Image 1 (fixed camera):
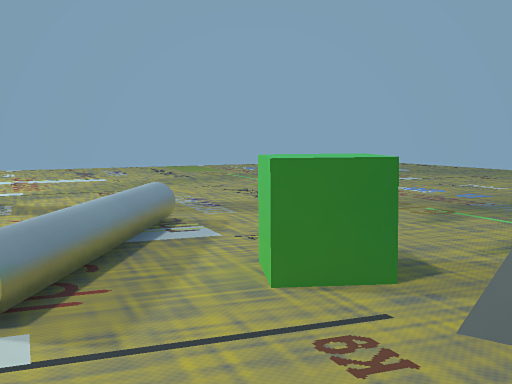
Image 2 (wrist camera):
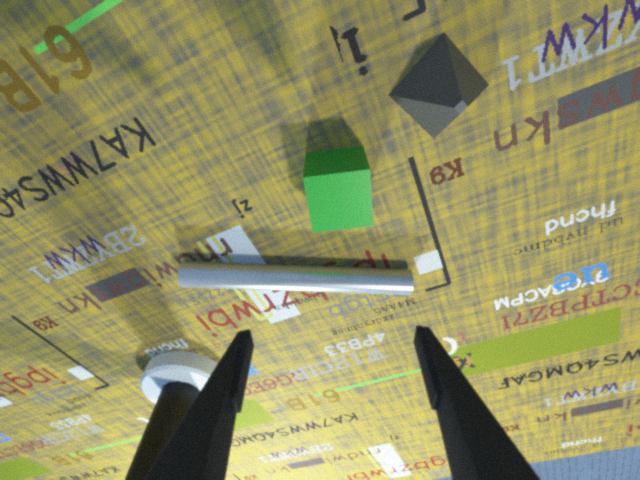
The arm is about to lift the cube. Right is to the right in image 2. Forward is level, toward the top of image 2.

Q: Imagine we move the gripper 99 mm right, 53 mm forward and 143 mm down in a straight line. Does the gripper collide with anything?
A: Yes.
